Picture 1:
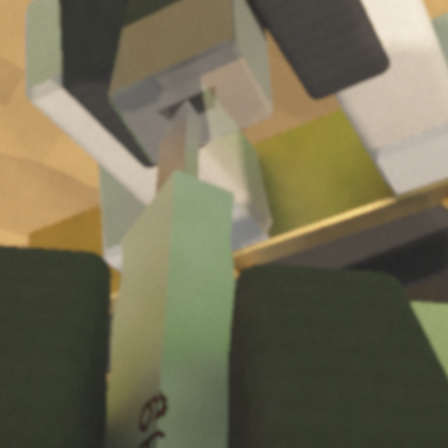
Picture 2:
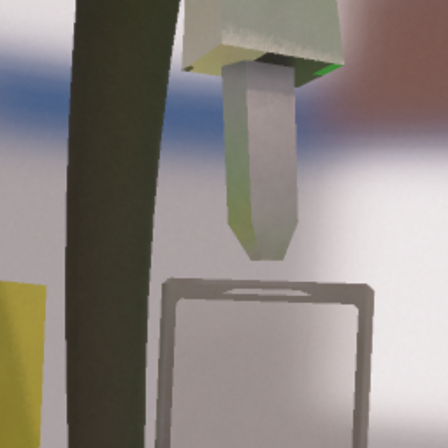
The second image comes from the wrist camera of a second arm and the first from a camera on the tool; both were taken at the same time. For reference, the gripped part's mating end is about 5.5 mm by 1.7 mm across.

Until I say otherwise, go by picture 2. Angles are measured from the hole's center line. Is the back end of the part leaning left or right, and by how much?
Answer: Left, 4.5°
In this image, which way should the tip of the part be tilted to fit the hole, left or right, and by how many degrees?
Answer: Left, 4.5 degrees
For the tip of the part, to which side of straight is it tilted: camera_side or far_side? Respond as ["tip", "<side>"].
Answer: ["tip", "far_side"]
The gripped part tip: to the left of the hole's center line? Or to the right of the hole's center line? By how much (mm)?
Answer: Right, 0.1 mm
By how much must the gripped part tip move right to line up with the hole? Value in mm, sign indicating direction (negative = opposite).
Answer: -0.1
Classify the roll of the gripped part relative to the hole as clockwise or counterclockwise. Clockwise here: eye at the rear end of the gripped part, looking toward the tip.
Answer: Counterclockwise
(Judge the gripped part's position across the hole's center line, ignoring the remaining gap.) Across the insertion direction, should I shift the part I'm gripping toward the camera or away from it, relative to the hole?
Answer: I should shift it toward the camera.
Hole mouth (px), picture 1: x=190, y=107
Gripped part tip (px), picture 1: x=183, y=110
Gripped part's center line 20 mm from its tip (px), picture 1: x=171, y=294
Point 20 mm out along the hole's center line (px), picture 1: x=181, y=255
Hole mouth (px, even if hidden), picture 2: x=267, y=292
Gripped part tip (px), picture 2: x=269, y=260
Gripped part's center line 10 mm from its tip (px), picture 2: x=264, y=108
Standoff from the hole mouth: 2.4 mm
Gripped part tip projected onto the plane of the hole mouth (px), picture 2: x=267, y=295
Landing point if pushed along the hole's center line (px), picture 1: x=184, y=96
